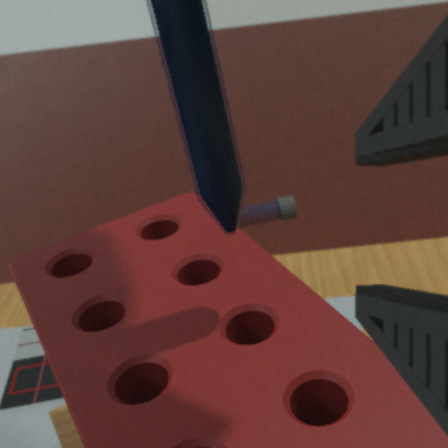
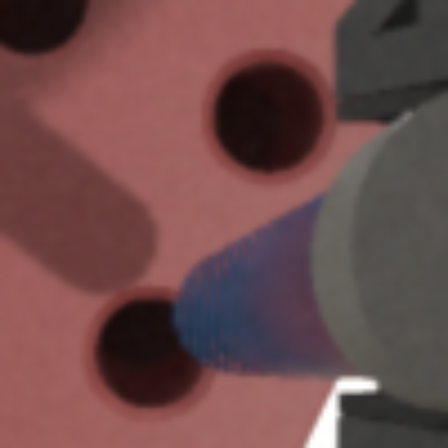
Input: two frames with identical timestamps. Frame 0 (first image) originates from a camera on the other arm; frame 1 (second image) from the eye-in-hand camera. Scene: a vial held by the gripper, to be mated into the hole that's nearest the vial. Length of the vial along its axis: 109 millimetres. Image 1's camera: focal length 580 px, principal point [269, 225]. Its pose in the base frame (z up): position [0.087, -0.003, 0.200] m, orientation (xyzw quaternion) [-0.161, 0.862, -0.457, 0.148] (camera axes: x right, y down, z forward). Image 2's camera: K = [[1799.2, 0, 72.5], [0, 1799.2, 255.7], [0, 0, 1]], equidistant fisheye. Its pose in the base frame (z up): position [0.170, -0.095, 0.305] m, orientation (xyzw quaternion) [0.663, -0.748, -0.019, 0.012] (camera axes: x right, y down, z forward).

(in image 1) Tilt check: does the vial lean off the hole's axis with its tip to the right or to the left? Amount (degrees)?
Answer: Right, 3°

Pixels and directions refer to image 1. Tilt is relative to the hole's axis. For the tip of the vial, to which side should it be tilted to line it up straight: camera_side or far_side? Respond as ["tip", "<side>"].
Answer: ["tip", "far_side"]

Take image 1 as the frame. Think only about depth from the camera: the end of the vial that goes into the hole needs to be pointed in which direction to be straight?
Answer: Away from the camera

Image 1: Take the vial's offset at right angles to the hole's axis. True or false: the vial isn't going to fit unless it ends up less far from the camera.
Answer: True

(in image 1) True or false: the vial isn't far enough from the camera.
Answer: False

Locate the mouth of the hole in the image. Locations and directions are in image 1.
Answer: [249, 323]

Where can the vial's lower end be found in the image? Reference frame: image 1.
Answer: [231, 232]

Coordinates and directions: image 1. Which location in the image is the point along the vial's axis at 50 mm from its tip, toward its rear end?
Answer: [183, 30]

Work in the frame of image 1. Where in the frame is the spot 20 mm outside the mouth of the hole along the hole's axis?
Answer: [238, 262]

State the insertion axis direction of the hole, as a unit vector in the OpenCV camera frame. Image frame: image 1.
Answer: [0.11, 0.84, 0.54]

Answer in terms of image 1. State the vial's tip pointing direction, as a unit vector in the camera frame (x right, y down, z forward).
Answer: [0.17, 0.87, 0.46]

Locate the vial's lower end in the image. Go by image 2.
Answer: [224, 314]

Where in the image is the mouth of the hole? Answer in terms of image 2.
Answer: [151, 354]

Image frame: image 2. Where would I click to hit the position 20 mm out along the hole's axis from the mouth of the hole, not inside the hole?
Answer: [157, 373]

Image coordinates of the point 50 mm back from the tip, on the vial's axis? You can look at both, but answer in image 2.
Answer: [301, 297]

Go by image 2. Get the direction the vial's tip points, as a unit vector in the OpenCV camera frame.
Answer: [-0.03, 0.06, 1.00]

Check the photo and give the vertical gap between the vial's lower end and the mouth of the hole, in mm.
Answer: 23 mm

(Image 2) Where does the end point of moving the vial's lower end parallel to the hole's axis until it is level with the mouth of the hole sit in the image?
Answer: [209, 299]

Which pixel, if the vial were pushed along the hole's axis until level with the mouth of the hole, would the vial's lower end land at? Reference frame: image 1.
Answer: [243, 301]

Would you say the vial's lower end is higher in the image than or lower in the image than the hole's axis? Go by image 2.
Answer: Higher

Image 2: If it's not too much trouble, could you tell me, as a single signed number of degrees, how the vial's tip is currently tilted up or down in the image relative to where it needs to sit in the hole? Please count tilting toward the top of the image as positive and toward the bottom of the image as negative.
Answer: -6°

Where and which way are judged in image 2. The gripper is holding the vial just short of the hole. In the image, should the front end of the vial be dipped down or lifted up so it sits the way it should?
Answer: up
